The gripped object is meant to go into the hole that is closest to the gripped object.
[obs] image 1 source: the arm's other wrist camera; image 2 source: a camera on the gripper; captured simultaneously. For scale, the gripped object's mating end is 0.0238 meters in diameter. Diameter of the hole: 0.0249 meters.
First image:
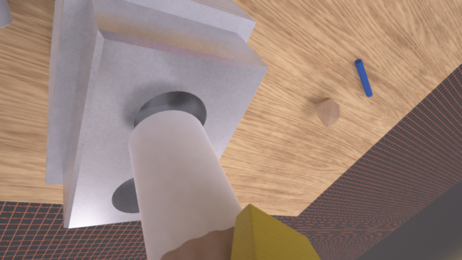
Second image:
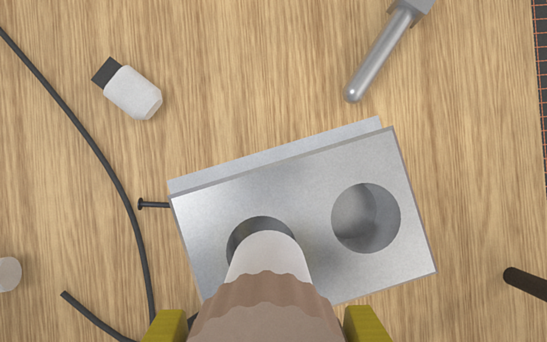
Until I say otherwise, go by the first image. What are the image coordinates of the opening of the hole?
(171, 121)

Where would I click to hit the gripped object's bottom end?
(167, 139)

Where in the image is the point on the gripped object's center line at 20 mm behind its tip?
(182, 186)

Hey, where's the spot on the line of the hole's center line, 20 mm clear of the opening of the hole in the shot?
(189, 165)

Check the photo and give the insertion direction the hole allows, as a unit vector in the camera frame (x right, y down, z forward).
[-0.38, -0.65, 0.66]

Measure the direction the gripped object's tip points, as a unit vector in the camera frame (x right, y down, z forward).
[-0.35, -0.61, 0.71]

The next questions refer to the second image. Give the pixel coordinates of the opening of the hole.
(262, 251)

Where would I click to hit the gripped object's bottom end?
(268, 265)

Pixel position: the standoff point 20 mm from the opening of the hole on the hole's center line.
(261, 268)

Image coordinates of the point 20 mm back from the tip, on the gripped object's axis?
(268, 292)

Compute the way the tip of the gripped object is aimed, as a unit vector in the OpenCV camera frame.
[-0.01, -0.06, 1.00]

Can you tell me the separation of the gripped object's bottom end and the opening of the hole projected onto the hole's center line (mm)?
8

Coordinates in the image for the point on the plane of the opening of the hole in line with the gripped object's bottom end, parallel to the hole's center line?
(268, 259)

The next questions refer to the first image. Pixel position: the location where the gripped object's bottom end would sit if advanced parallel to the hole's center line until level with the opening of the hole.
(161, 124)

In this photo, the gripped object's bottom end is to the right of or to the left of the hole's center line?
Left

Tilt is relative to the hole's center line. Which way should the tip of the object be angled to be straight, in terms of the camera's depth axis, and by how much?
Toward the camera, 3.8°
